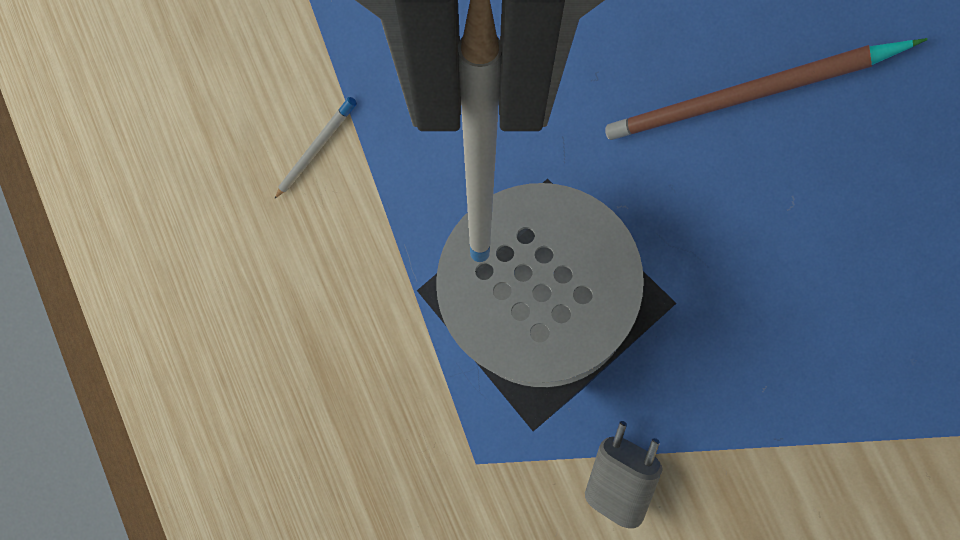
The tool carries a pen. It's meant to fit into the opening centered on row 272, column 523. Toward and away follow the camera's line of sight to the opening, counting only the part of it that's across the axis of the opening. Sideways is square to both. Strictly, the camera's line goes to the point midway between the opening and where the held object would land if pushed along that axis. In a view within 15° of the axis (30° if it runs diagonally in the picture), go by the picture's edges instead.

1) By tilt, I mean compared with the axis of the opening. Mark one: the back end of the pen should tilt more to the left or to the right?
left

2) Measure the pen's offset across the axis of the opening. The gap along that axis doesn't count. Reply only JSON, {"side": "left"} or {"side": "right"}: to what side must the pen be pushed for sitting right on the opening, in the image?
{"side": "right"}

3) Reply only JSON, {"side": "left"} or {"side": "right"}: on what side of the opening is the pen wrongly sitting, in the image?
{"side": "left"}

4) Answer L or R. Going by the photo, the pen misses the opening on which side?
L

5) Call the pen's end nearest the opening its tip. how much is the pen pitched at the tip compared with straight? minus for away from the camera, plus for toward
-3.7°

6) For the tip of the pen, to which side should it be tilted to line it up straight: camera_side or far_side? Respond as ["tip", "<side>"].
["tip", "camera_side"]
